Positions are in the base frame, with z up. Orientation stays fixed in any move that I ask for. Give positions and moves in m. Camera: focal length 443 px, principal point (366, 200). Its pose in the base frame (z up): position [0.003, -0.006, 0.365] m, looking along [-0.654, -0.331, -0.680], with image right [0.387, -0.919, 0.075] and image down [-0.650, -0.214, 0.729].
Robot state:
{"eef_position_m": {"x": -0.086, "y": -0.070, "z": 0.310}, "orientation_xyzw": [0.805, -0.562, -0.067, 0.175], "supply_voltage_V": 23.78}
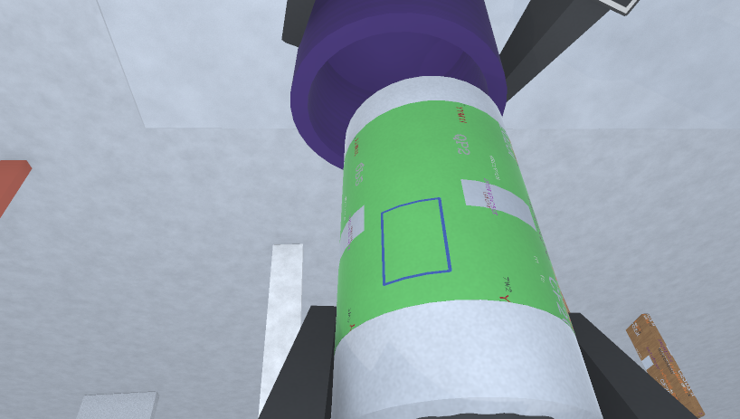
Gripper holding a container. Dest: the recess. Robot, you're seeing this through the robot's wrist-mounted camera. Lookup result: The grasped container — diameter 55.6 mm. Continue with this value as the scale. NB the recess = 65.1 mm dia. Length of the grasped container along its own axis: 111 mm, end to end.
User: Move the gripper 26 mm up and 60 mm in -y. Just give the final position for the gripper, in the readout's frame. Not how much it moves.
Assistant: {"x": -0.086, "y": -0.130, "z": 0.336}

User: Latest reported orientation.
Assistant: [0.805, -0.562, -0.067, 0.175]

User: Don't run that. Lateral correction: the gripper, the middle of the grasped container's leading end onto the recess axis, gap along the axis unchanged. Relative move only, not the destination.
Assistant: {"x": 0.000, "y": 0.010, "z": 0.000}
